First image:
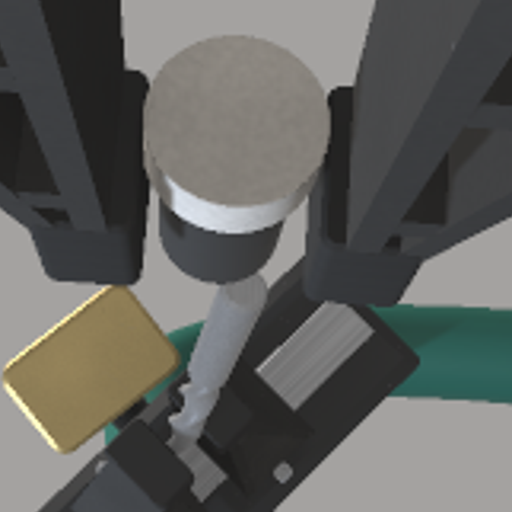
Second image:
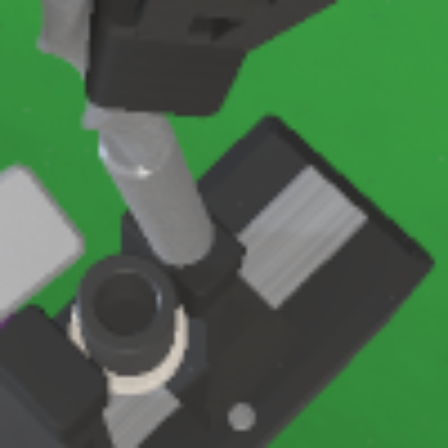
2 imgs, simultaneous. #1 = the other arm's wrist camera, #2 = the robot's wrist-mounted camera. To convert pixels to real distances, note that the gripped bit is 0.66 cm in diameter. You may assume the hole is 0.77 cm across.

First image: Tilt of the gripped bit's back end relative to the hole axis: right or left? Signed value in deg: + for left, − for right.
4

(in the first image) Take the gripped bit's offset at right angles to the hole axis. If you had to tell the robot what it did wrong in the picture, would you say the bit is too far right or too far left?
I'd say it's too far right.

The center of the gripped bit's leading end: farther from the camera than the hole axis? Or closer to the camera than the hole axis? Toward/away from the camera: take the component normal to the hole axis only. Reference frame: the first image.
farther

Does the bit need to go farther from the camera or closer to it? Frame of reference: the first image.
Closer to the camera, by 4.3 mm.

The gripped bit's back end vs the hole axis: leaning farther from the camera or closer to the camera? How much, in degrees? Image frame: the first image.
8° closer

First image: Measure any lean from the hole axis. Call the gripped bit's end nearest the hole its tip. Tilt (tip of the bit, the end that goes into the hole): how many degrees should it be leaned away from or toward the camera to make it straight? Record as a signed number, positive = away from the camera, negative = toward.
-8°

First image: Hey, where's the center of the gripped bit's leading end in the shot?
[244, 287]

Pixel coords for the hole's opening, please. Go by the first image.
[218, 227]

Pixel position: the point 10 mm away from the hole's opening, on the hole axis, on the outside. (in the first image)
[213, 260]

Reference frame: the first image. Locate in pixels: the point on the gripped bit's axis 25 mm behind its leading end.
[214, 356]

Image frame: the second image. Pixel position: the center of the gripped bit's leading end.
[182, 236]

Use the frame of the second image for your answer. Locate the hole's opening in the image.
[126, 302]

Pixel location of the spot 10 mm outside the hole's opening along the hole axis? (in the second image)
[125, 284]

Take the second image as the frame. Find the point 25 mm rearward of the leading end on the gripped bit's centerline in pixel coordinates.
[145, 162]

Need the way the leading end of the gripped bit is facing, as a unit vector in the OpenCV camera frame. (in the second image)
[0.24, 0.32, 0.92]

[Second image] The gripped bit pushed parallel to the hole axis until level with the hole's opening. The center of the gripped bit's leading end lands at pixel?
[176, 295]

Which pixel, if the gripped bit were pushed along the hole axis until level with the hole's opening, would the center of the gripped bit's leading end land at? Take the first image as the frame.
[268, 199]
